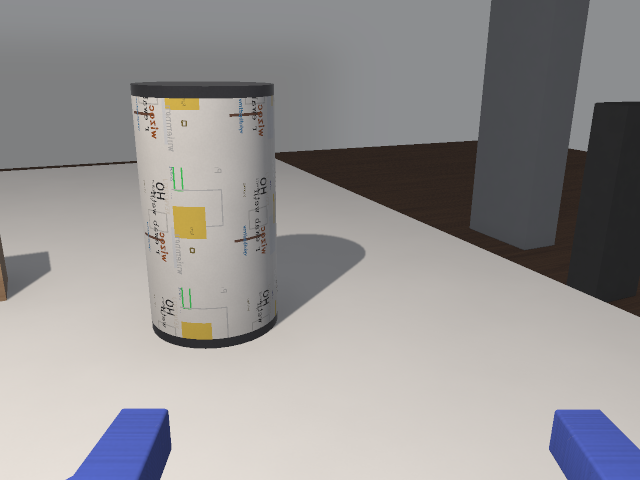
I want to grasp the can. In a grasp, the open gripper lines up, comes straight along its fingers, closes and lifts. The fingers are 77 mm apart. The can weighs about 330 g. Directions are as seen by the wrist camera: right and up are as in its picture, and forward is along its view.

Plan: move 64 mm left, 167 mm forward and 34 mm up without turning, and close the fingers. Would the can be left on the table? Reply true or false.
false
